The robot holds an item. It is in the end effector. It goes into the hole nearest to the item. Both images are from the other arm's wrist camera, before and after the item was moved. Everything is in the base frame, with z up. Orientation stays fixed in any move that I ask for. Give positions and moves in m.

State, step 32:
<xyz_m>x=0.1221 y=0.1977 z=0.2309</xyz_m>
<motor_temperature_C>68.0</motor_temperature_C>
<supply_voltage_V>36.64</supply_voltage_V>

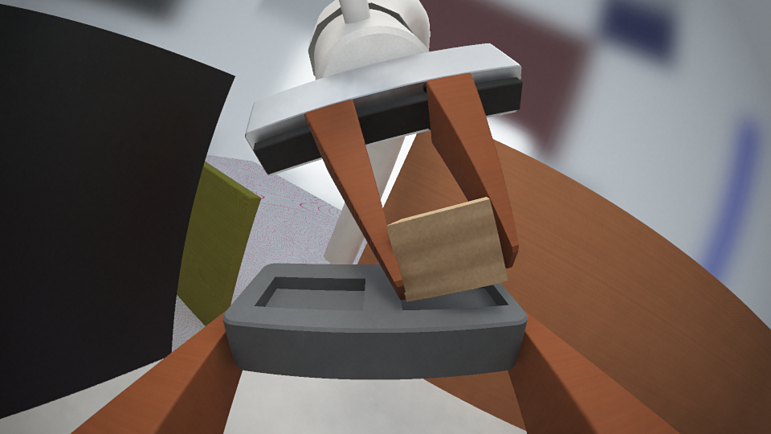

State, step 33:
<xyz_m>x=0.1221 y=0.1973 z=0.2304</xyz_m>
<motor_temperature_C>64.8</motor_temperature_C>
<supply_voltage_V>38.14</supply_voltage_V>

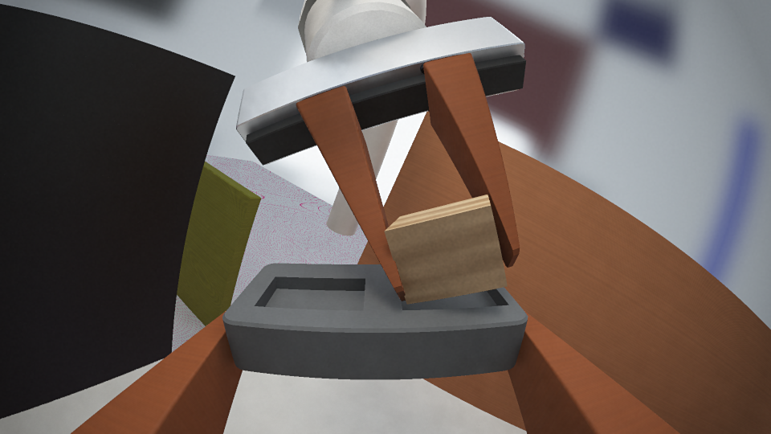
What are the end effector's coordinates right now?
x=0.1221 y=0.1973 z=0.2304

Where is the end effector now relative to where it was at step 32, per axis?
x=0.0000 y=-0.0004 z=-0.0005
